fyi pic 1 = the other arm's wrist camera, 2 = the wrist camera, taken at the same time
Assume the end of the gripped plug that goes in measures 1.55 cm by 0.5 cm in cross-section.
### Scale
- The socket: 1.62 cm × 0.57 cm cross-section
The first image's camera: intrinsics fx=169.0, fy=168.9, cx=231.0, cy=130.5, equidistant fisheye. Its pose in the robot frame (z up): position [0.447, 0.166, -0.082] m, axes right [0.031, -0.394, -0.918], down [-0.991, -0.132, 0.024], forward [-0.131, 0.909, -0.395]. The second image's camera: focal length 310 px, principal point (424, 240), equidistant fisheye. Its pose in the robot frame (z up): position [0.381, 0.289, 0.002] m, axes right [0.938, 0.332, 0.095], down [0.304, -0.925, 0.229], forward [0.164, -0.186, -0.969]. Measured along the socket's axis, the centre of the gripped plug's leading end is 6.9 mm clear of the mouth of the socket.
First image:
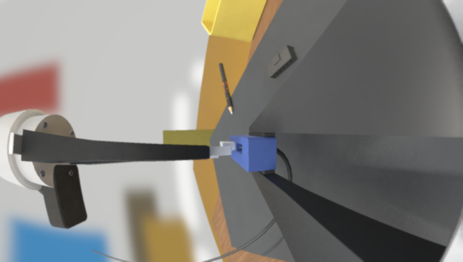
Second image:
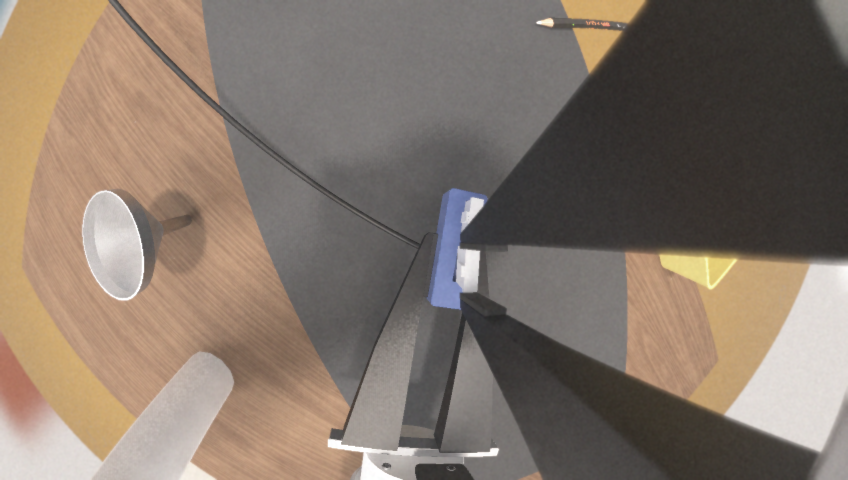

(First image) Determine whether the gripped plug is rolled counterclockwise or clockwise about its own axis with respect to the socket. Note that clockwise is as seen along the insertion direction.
Counterclockwise
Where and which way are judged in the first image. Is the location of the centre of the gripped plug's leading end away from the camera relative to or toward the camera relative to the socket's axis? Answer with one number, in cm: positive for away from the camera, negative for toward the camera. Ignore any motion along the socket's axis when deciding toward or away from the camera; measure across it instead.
0.09
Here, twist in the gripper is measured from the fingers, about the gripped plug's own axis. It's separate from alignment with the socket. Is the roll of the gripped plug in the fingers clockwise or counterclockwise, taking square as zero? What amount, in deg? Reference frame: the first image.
1° clockwise
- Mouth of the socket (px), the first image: (239, 148)
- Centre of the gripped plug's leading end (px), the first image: (228, 150)
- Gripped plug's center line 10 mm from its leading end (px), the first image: (212, 151)
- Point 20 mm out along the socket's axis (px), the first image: (206, 149)
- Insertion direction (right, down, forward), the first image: [0.98, -0.02, 0.17]
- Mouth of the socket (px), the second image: (461, 264)
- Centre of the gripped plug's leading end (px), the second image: (462, 263)
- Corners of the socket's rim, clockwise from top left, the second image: (458, 245), (470, 248), (464, 283), (452, 281)
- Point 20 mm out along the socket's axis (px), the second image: (474, 269)
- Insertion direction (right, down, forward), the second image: [-0.15, 0.00, 0.99]
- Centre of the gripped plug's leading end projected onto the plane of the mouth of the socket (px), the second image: (458, 262)
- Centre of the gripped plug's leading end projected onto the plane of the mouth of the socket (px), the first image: (238, 150)
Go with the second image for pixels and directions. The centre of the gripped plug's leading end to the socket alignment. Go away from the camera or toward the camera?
Away
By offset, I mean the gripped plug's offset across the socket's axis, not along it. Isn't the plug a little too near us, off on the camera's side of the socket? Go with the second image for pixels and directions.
Yes
